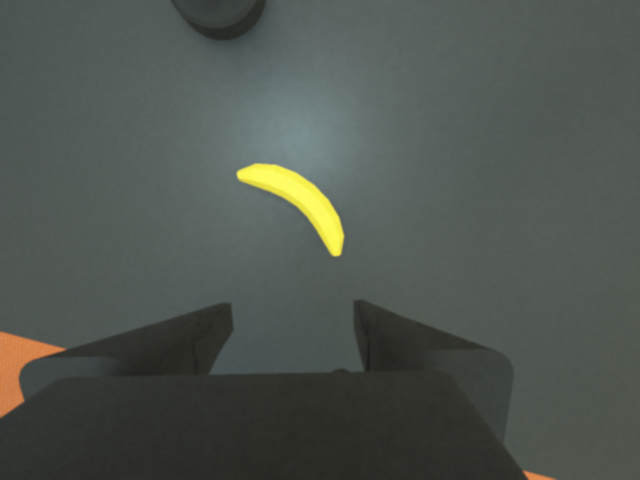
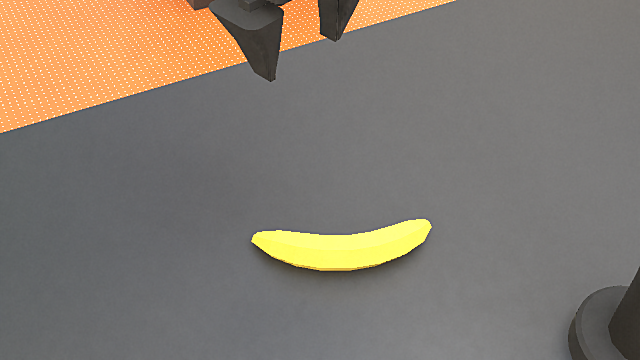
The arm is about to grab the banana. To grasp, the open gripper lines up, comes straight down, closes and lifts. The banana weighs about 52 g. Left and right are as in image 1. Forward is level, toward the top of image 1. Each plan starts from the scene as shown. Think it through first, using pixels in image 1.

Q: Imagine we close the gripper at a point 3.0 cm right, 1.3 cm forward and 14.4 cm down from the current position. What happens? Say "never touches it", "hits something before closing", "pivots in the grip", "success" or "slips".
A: Open fingertips: (311, 234) and (363, 232)
Their height above the table: 1.9 cm
Way in: clear.
The fingers overlap it by 0.4 cm from their tips.
They meet a corner or a slope.
That's too steep for friction to hold.
Answer: slips

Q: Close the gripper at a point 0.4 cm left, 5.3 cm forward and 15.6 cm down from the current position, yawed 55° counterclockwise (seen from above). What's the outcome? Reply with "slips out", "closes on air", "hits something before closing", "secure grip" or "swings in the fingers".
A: Open fingertips: (292, 216) and (319, 172)
Their height above the table: 0.7 cm
Way in: clear.
The fingers overlap it by 1.8 cm from their tips.
Width at the pads: 2.8 cm
Once gripped, the pads press on it about 5° from head-on.
Weight: about 52 g
Center of mass: (301, 200), 0.7 cm horizontally from the middle of where it's gripped
The pads can hold that.
Answer: secure grip

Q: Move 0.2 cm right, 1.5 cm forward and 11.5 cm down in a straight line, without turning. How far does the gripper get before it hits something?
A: Path of the gripper's tip: (292, 315) to (309, 236)
Height above the table: 16.3 cm to 4.8 cm
Nothing is in the way.
Answer: All the way

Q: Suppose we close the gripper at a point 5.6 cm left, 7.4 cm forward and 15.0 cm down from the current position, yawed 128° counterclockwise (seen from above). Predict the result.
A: Open fingertips: (234, 152) and (271, 194)
Their height above the table: 1.3 cm
Way in: a finger hits the banana at (275, 190).
Answer: A finger hits the banana on the way in.

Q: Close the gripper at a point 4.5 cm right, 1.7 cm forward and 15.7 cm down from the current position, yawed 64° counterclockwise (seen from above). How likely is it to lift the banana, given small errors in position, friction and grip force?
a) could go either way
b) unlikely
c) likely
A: Open fingertips: (340, 250) and (362, 205)
Their height above the table: 0.6 cm
Way in: a finger hits the banana at (335, 249).
Answer: b
